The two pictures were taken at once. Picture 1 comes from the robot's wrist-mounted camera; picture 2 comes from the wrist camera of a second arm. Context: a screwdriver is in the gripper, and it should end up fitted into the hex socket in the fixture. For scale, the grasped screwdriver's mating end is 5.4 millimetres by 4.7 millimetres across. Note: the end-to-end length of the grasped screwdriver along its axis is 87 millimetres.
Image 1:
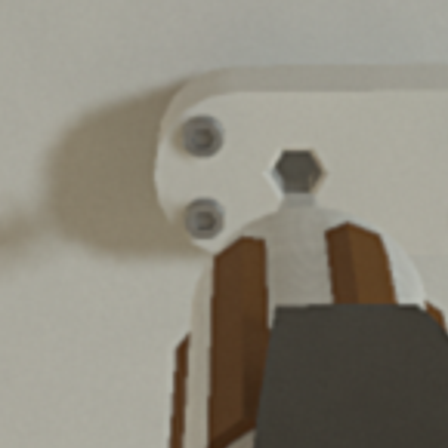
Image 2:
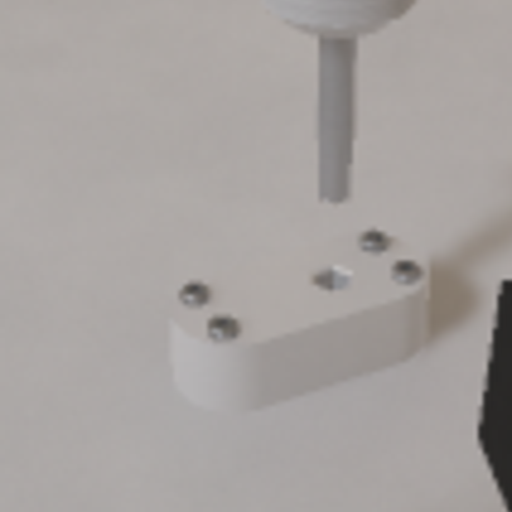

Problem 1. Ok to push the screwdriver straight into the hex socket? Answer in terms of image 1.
Yes. It's lined up and straight, so guide it straight in.
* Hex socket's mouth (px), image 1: (296, 174)
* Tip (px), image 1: (299, 213)
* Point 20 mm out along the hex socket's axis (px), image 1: (301, 228)
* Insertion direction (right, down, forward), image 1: [-0.01, -0.40, 0.91]
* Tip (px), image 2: (334, 195)
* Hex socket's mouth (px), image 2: (332, 277)
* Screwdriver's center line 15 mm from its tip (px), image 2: (336, 108)
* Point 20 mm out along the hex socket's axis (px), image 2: (334, 166)
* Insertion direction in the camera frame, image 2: [0.05, 0.87, 0.49]
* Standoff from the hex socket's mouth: 15.0 mm
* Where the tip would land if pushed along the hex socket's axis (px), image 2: (333, 278)
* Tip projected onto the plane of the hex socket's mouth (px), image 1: (296, 173)
